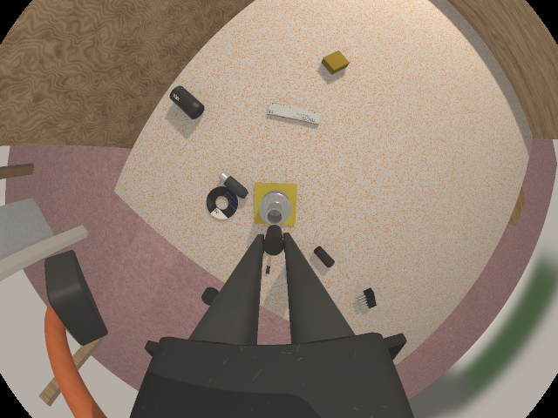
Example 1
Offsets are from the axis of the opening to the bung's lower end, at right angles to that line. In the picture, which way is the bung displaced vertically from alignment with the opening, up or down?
Down
